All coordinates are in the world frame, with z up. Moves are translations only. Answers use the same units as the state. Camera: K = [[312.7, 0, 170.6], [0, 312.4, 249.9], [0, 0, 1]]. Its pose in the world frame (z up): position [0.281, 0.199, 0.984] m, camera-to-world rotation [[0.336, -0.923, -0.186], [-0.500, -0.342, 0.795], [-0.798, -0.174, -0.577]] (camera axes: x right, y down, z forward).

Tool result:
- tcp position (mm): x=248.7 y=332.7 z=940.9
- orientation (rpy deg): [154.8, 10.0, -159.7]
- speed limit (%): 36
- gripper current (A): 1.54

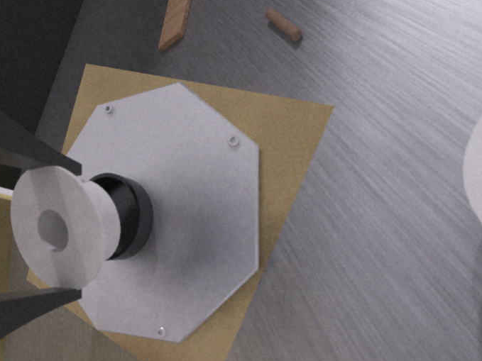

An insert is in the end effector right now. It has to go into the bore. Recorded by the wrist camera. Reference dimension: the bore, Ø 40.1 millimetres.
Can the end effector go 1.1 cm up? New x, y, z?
x=248.7 y=332.7 z=951.9
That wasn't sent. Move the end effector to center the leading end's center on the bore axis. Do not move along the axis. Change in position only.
x=3.4 y=1.5 z=0.8
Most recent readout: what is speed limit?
36%
